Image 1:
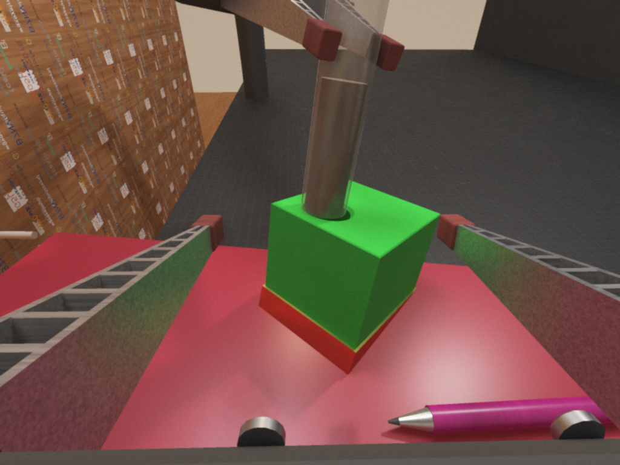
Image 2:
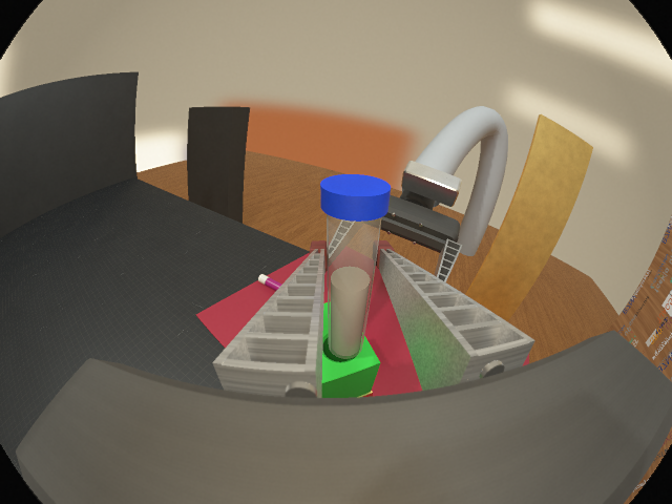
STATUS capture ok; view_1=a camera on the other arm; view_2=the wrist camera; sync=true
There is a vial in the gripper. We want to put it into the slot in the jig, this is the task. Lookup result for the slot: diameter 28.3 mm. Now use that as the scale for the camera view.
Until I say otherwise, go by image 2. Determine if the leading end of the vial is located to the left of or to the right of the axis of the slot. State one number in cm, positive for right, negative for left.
+0.43
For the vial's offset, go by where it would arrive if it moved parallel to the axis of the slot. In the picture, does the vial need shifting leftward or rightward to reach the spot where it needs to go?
It needs shifting leftward.
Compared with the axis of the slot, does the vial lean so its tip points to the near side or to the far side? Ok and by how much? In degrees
1 degree to the near side
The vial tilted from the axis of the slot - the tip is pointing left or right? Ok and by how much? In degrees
0 degrees
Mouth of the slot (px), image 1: [328, 209]
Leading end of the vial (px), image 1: [323, 209]
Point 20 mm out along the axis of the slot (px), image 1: [333, 178]
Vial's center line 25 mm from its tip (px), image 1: [329, 170]
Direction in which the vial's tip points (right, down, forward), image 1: [-0.13, 0.87, 0.47]
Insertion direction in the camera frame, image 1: [-0.13, 0.88, 0.46]
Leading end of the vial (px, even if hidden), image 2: [345, 345]
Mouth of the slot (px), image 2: [340, 345]
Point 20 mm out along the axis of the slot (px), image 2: [340, 331]
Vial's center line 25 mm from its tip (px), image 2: [347, 326]
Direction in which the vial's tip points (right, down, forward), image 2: [-0.01, 0.82, 0.57]
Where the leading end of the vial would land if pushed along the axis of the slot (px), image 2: [345, 345]
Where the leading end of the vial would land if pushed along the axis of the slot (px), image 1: [323, 210]
